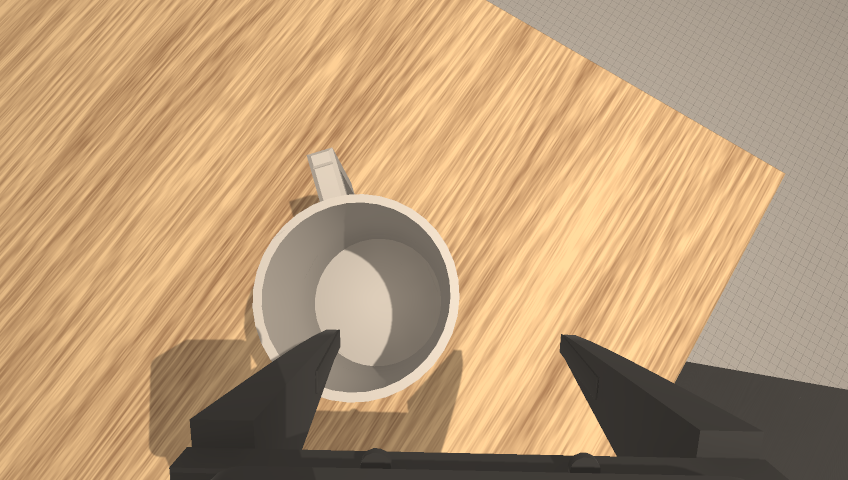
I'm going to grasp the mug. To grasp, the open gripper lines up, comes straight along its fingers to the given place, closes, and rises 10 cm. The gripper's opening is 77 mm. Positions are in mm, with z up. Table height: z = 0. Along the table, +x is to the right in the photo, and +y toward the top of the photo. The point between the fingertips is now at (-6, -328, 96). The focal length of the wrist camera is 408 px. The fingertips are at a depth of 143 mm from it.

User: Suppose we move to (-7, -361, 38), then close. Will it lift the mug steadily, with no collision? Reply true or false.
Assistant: false
